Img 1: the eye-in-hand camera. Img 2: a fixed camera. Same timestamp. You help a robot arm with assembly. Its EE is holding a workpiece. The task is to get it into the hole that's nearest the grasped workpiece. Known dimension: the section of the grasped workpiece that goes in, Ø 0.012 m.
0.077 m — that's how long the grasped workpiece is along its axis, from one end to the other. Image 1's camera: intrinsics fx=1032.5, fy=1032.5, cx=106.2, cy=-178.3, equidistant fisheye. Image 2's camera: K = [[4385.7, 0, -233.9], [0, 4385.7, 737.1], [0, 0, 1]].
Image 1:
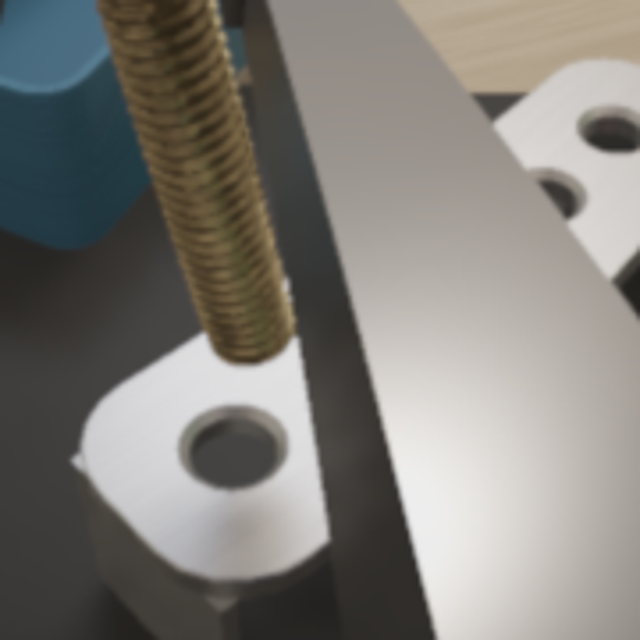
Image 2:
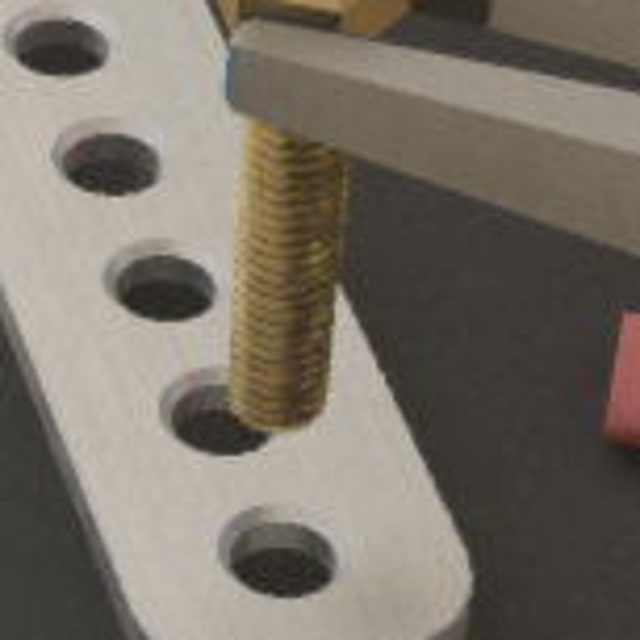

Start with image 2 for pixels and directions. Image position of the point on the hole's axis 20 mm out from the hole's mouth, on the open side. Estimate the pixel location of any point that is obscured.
(297, 428)
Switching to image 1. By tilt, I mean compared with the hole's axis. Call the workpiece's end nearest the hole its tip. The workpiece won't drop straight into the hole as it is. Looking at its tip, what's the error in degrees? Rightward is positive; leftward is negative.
+9°
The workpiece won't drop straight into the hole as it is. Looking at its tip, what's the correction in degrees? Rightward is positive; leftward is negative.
-9°
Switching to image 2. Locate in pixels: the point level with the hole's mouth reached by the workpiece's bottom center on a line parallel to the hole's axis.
(264, 524)
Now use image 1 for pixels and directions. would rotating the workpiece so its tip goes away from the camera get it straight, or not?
no
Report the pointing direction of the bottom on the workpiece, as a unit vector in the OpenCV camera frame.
[0.26, 0.90, 0.36]
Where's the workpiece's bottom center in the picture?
(252, 336)
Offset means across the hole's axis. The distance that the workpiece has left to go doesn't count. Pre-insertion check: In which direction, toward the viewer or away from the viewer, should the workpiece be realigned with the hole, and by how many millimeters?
Toward the viewer, 3.8 mm
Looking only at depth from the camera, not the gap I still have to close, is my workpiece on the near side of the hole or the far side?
It's on the far side.
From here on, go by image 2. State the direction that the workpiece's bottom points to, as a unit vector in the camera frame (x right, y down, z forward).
[0.05, 0.56, 0.83]
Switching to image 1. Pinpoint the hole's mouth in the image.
(233, 446)
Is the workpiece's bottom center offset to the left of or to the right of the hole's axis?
right
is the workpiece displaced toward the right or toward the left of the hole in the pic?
toward the right
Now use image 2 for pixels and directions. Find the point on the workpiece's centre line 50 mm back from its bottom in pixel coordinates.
(298, 107)
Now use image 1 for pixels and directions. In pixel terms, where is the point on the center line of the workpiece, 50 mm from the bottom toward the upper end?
(167, 42)
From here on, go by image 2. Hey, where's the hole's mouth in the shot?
(284, 550)
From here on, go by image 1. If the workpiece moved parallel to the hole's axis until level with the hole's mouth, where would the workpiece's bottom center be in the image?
(254, 424)
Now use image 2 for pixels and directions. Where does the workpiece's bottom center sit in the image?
(277, 396)
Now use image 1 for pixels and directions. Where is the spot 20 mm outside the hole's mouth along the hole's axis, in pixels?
(229, 363)
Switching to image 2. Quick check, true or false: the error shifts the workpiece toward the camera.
False
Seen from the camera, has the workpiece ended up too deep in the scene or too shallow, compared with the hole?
Too deep
